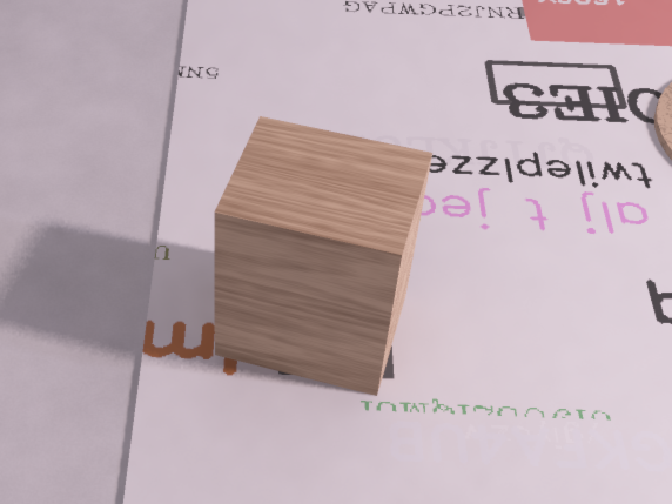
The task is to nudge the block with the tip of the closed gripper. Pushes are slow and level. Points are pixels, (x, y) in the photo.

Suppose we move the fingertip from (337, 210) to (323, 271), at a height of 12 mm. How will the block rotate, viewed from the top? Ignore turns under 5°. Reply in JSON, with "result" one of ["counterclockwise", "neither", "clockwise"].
{"result": "neither"}
